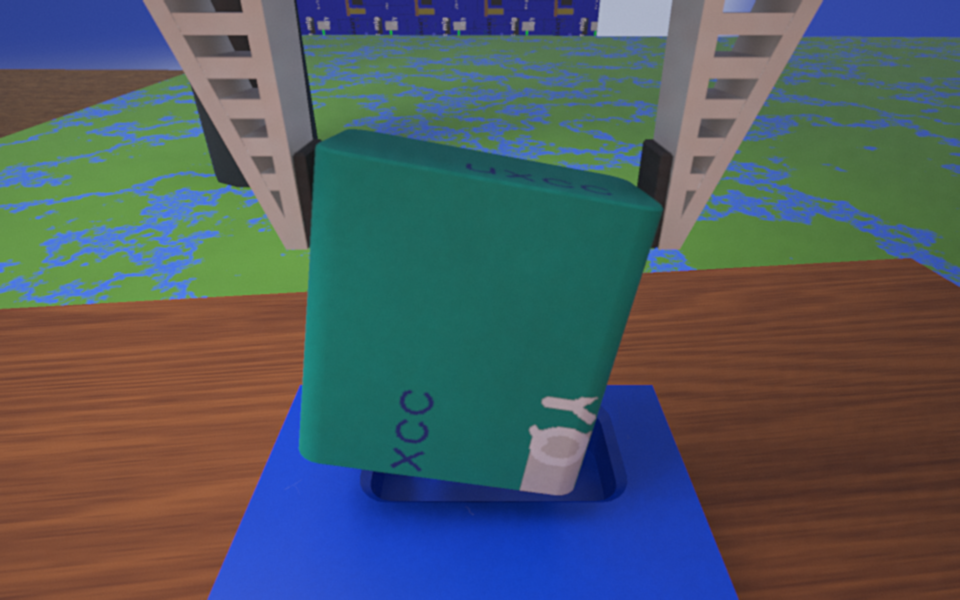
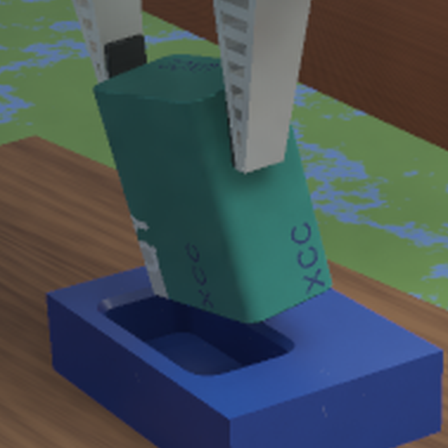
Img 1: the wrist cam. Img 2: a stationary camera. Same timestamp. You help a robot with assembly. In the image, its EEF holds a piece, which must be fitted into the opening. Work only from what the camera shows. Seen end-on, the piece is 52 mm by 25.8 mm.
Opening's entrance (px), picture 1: (492, 445)
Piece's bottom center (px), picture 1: (442, 436)
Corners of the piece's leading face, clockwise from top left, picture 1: (330, 384), (556, 416), (575, 497), (295, 460)
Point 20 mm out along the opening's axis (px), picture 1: (493, 377)
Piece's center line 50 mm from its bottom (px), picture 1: (487, 193)
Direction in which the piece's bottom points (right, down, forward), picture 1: [-0.18, 0.90, 0.39]
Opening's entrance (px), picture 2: (193, 325)
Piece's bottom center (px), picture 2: (240, 289)
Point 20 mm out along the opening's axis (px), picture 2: (189, 252)
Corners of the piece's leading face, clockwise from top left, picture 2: (150, 292), (229, 256), (338, 285), (253, 326)
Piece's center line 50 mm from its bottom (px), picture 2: (186, 95)
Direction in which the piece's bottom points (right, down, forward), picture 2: [0.26, 0.85, 0.45]
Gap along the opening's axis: 11.4 mm
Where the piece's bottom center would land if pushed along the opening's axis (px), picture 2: (242, 331)
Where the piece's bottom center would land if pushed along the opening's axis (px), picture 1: (444, 474)
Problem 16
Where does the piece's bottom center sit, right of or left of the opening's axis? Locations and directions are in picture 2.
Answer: Right
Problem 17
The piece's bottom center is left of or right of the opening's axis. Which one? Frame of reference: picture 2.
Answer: Right
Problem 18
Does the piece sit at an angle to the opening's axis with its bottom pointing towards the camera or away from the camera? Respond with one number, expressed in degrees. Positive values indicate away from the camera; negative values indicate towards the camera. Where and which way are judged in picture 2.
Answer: -4
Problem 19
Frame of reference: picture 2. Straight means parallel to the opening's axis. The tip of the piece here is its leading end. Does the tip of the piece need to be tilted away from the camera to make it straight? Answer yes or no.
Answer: yes
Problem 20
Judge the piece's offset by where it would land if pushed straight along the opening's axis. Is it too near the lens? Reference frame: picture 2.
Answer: Yes
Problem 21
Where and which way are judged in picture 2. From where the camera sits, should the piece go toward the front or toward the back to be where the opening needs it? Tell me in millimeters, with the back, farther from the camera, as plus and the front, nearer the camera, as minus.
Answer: +4.8 mm
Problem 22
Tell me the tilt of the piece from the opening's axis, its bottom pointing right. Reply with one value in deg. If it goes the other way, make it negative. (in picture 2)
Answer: 13
